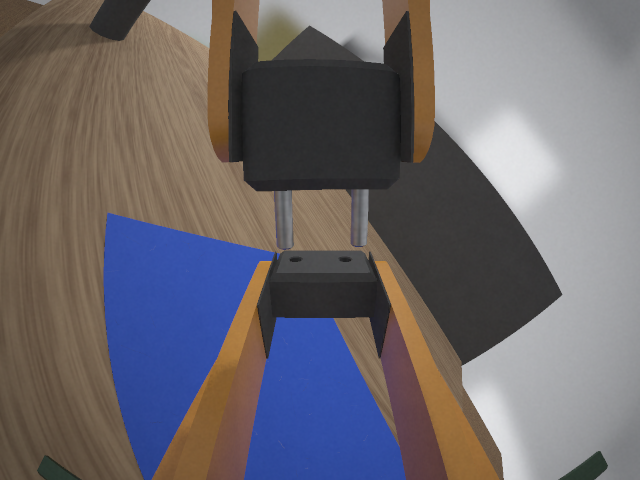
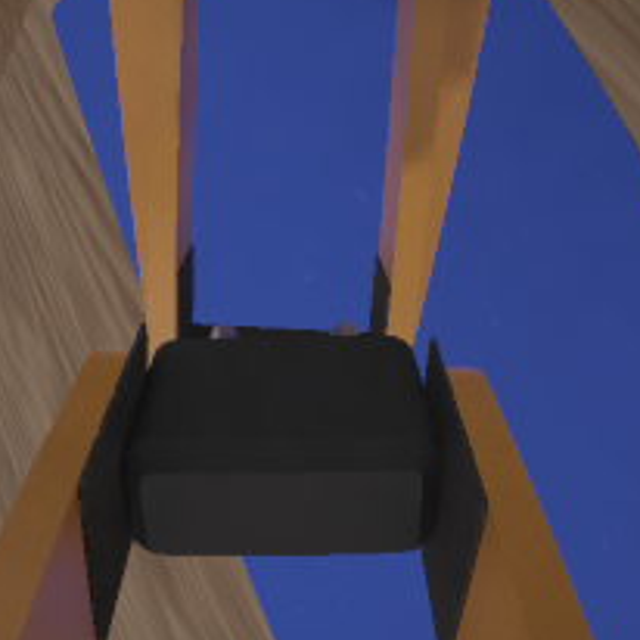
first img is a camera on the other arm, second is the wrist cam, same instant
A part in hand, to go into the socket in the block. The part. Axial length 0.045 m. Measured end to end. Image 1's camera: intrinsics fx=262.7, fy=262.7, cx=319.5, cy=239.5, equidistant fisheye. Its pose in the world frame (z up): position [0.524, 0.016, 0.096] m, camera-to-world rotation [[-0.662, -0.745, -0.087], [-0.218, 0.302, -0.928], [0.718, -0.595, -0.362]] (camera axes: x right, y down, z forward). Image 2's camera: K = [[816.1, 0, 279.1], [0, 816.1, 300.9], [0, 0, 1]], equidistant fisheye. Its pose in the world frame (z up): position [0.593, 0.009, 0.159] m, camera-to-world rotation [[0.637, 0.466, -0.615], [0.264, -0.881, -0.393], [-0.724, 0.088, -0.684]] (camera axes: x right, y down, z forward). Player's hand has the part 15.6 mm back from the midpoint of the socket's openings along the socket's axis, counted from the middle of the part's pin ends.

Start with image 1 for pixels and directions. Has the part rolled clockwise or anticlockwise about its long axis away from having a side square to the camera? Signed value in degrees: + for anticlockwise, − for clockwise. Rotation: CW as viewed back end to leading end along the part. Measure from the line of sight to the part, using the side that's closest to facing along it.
+5

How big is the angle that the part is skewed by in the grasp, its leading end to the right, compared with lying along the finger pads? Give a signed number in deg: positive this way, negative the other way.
+1

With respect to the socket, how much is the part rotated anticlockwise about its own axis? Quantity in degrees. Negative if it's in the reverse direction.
+4

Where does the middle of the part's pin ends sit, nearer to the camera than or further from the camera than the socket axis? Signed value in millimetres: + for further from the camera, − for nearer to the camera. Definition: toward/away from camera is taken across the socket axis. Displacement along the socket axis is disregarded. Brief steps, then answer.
Image 1: leading end at (322, 246), socket at (320, 259)
Image 2: leading end at (284, 334), socket at (280, 436)
Let g be the gap along the axis, d the offset away from image 1's camera, and s the offset to the right in image 1
s ≈ 0.6 mm
In image 1 it looks 3.3 mm out along the axis: 0.93 g + 0.38 d = 3.3
In image 2 it looks -16.1 mm out along the axis: 0.55 g + 0.84 d - 0.02 s = -16.1
Solving: g = 15.5 mm, d = -29.3 mm
Answer: -29.3

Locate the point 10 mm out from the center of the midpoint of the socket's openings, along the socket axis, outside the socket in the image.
(320, 234)

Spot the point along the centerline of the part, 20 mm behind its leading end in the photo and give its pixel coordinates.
(321, 167)

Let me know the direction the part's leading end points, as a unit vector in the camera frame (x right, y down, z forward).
[0.01, 0.95, 0.31]

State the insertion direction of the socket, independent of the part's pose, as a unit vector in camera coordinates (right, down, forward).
[0.00, 0.95, 0.31]

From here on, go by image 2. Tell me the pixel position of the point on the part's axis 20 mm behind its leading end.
(283, 398)

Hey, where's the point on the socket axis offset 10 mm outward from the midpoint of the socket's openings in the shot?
(279, 466)

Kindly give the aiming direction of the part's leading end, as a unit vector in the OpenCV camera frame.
[0.01, -0.40, 0.92]

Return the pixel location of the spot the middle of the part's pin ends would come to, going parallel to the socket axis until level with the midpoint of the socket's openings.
(286, 295)

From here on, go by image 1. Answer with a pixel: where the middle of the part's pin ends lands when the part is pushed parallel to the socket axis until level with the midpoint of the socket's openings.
(322, 298)

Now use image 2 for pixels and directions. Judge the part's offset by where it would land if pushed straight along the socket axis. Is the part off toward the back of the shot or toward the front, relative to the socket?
Toward the front

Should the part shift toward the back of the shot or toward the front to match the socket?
Toward the back
